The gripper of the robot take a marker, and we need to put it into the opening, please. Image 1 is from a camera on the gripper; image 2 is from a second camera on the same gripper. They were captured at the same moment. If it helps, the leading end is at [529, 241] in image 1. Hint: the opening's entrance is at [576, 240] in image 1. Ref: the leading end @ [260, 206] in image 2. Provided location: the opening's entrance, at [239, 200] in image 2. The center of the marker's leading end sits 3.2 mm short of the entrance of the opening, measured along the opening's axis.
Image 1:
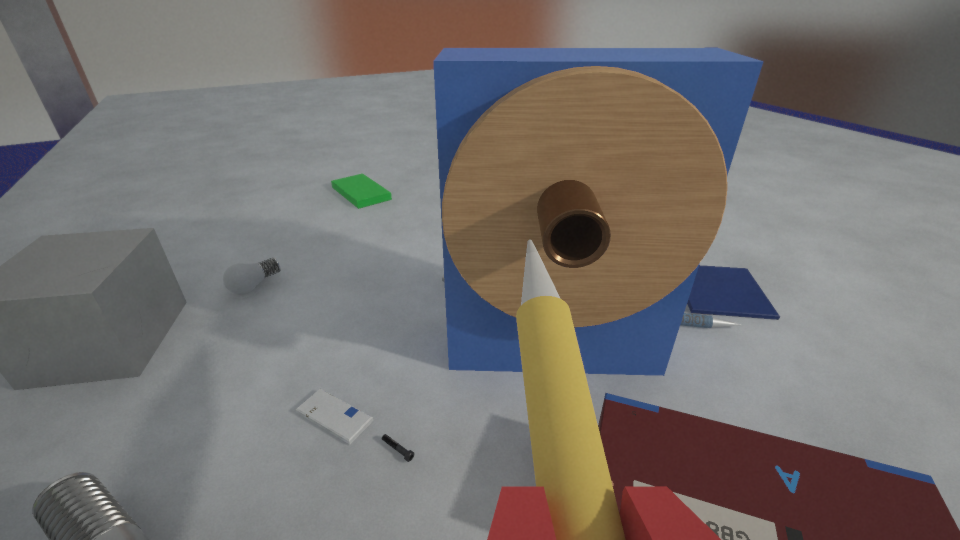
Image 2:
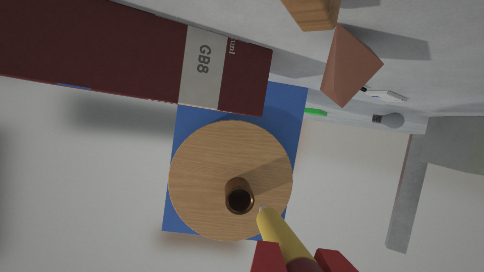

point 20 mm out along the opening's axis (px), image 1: [586, 271]
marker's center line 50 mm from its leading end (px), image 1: [550, 359]
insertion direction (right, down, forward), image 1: [0.04, -0.55, 0.84]
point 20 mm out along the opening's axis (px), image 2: [242, 211]
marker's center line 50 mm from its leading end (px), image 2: [273, 228]
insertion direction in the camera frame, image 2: [-0.08, -0.11, 0.99]
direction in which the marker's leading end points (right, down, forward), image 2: [-0.04, 0.05, 1.00]
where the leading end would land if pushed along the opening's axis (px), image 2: [260, 204]
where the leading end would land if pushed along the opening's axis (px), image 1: [529, 237]

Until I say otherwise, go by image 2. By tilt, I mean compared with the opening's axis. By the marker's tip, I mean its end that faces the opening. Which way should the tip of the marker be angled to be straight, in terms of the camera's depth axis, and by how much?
Toward the camera, 9°

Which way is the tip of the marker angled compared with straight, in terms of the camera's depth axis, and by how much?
Away from the camera, 9°

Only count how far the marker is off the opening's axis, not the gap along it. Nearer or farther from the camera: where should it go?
nearer

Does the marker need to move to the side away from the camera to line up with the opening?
No

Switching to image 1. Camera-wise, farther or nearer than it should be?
Nearer

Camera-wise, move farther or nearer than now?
Farther

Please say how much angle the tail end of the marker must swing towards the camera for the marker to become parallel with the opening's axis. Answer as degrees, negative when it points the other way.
9

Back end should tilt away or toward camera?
toward

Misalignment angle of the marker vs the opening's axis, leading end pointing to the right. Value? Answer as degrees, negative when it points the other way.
-1
